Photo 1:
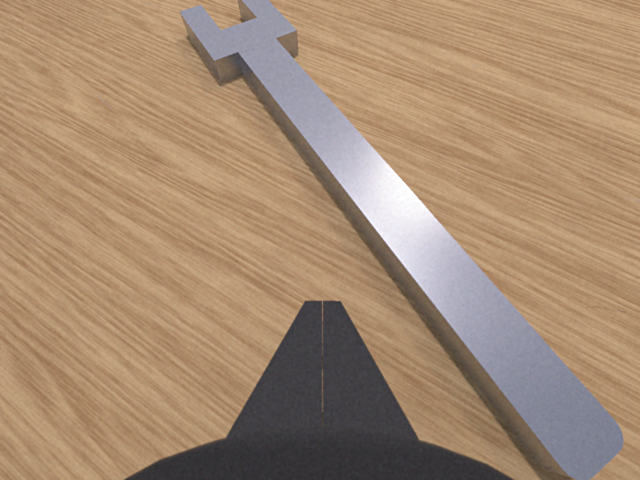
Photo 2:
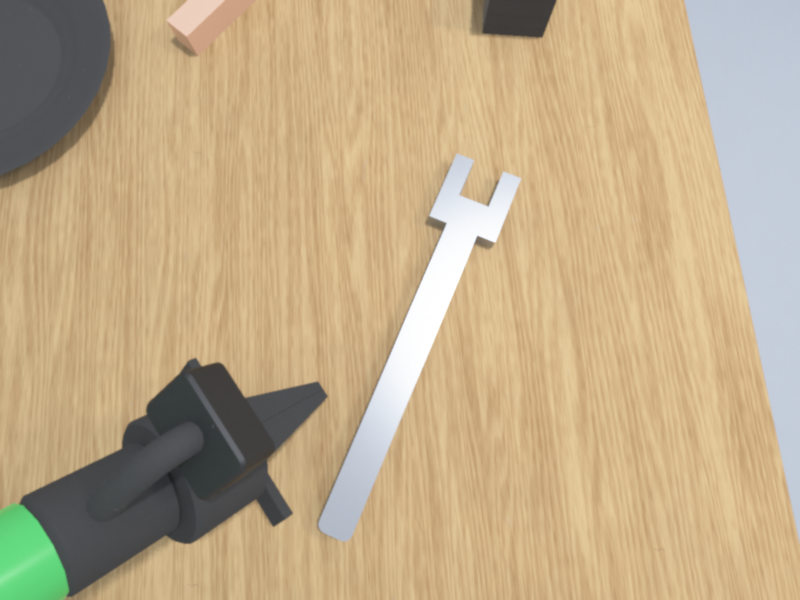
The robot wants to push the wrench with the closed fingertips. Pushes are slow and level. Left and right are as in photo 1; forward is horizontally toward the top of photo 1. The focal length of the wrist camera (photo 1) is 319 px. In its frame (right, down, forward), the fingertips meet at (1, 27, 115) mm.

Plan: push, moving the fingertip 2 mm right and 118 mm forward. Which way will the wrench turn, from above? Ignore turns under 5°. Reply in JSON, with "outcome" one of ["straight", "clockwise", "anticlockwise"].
{"outcome": "straight"}

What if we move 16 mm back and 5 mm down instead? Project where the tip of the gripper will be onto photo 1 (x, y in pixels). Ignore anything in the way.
(322, 363)
